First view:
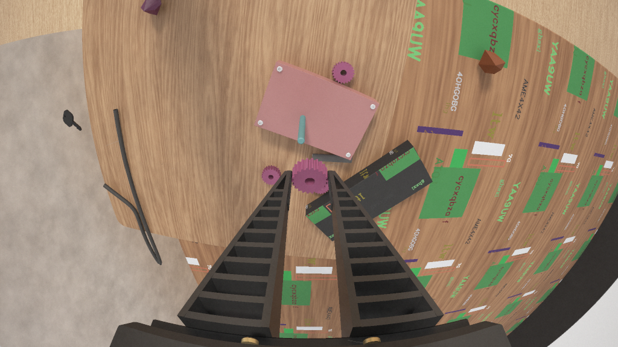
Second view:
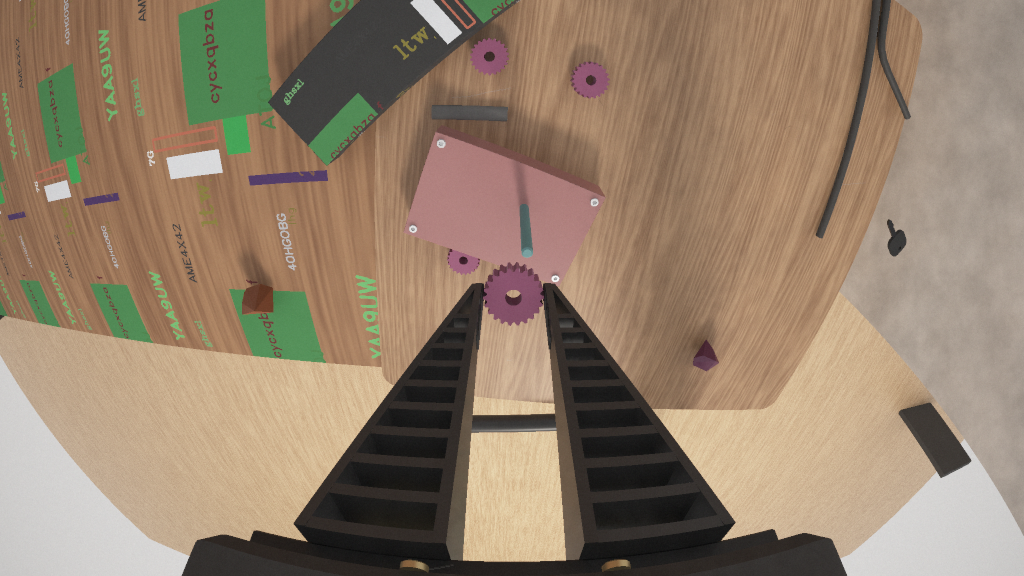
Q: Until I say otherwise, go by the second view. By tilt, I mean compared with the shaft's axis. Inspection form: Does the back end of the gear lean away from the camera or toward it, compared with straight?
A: The back end leans 13.6° toward the camera.
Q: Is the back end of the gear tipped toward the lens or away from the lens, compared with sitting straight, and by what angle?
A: Toward the lens, 13.6°
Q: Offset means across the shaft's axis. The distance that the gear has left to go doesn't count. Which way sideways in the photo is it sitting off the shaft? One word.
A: left
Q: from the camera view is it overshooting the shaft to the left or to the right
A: to the left
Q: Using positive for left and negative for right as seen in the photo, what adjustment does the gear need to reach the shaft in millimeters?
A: -6.6 mm
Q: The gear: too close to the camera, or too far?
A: Too close
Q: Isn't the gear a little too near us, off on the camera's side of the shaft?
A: Yes
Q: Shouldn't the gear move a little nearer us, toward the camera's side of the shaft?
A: No
